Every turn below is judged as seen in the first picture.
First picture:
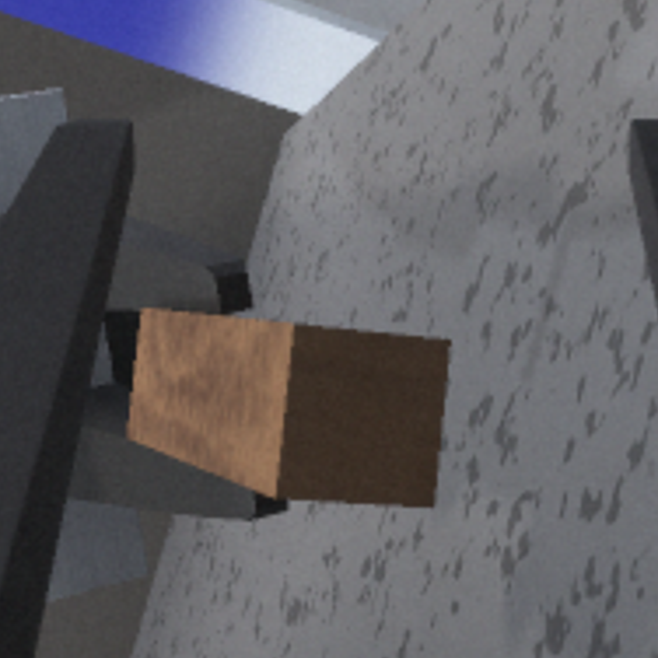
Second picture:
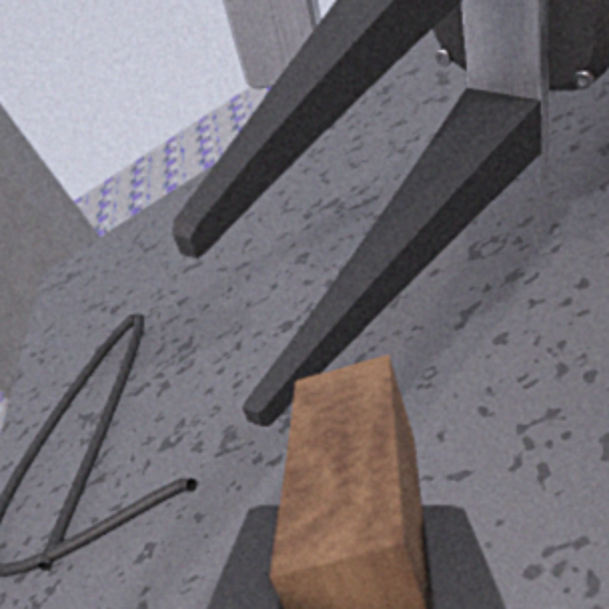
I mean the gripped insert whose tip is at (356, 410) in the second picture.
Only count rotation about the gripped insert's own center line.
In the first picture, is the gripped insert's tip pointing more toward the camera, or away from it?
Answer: toward
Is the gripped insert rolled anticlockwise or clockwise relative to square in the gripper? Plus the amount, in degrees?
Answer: clockwise, 17°
